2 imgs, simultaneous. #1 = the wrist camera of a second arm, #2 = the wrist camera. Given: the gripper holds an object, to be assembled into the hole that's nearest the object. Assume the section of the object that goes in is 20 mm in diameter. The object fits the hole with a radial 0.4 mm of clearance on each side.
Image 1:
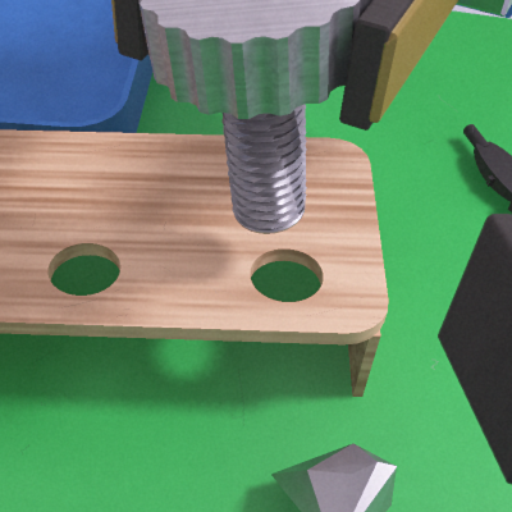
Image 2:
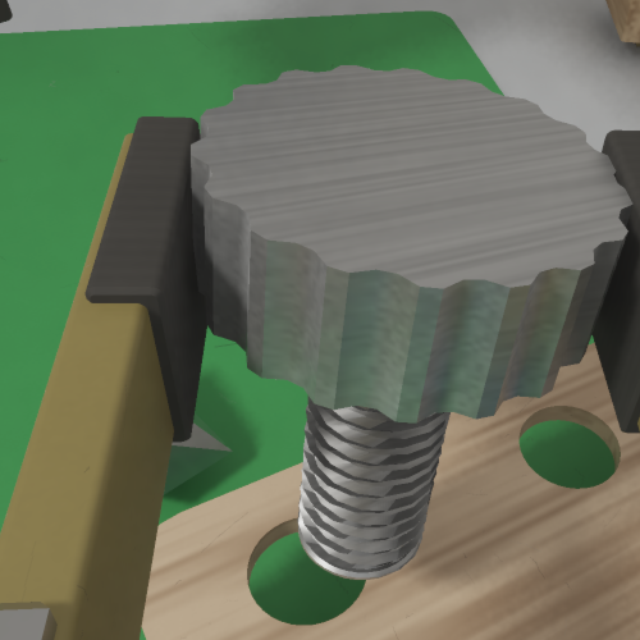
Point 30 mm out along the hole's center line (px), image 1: (297, 191)
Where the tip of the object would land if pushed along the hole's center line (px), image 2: (357, 584)
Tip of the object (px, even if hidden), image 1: (269, 209)

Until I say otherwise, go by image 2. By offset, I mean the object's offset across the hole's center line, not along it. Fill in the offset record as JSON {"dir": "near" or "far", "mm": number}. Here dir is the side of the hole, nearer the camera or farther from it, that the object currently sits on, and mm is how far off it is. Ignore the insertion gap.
{"dir": "near", "mm": 3.6}

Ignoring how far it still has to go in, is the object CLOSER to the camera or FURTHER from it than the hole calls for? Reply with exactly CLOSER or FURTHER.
CLOSER
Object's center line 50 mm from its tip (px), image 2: (400, 271)
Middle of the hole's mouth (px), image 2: (308, 568)
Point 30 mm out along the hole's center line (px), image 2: (303, 466)

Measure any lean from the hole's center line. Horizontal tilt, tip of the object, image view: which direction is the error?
Left

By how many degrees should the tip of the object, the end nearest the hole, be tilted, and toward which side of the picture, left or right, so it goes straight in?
5° to the right
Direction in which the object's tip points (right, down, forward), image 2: [-0.16, 0.77, 0.61]
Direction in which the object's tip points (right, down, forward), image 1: [0.13, 0.54, 0.83]
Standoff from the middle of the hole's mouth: 17.9 mm
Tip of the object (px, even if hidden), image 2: (359, 529)
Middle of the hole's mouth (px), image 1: (286, 274)
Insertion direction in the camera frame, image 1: [0.01, 0.58, 0.81]
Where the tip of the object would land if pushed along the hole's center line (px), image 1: (264, 256)

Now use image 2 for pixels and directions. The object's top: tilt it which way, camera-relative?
Toward the camera.

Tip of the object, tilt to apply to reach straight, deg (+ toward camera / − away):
-6°
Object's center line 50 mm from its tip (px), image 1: (259, 40)

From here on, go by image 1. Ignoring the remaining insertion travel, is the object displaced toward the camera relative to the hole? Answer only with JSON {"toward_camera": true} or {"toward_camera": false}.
{"toward_camera": false}

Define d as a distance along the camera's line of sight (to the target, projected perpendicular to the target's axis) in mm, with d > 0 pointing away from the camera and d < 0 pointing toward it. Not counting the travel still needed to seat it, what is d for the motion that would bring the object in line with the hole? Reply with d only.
-6.2
